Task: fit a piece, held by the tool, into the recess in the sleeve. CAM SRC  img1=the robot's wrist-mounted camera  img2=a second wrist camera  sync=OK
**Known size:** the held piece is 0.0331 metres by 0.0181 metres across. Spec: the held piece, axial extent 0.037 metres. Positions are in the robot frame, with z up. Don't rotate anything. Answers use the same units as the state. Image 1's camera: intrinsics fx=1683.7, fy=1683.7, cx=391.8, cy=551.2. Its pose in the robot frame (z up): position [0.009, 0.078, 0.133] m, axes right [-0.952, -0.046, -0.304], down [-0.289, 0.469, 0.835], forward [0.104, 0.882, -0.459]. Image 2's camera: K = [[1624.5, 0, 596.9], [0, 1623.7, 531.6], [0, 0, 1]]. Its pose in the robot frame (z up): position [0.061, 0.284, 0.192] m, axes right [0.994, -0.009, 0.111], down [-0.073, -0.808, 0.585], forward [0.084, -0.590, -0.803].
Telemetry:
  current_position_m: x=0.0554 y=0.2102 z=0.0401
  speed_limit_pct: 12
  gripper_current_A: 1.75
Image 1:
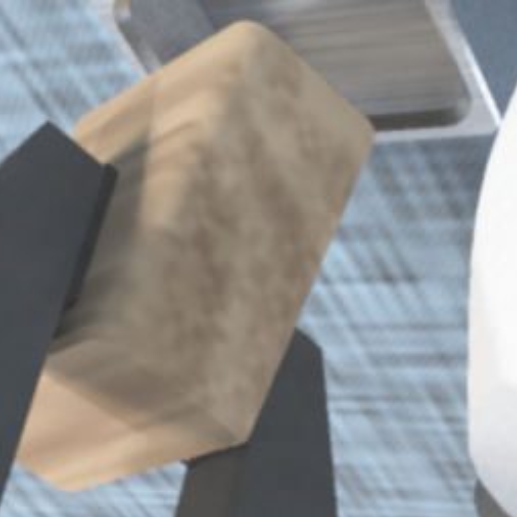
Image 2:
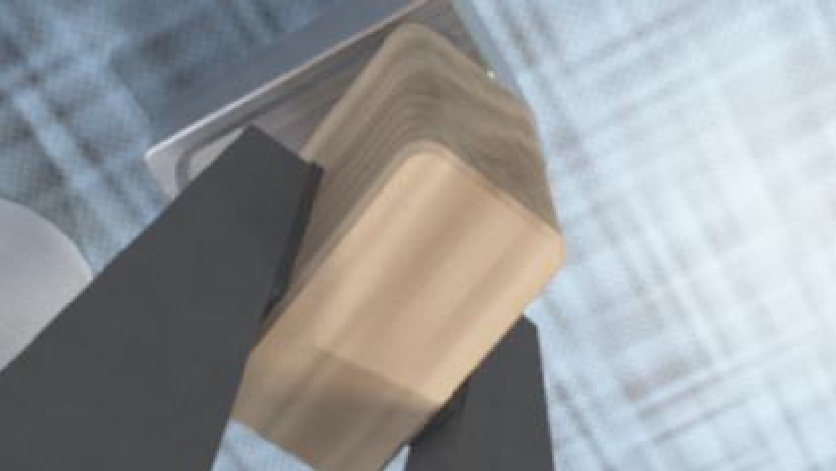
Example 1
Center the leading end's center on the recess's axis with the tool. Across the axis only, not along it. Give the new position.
x=0.0513 y=0.2081 z=0.0401

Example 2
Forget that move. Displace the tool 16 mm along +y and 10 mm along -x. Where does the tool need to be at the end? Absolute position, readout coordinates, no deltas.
x=0.0454 y=0.2262 z=0.0401
